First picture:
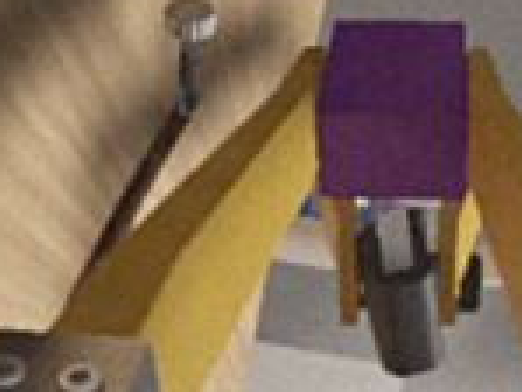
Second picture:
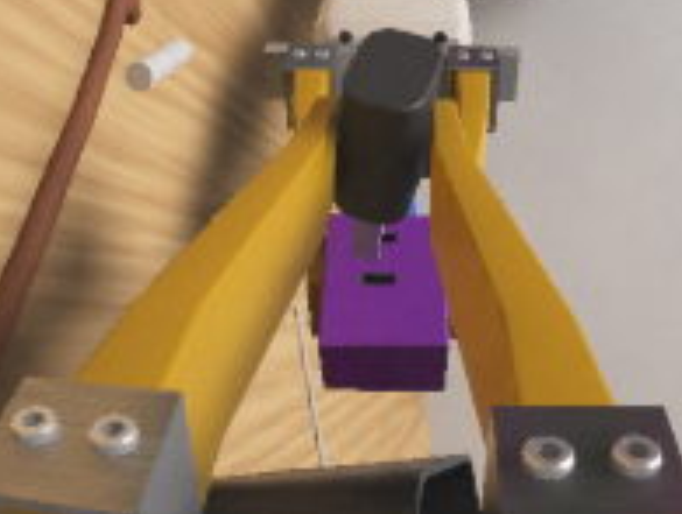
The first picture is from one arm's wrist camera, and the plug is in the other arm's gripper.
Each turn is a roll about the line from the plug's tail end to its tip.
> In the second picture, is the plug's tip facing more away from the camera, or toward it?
Away
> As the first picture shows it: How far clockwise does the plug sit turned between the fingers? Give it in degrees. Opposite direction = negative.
-14
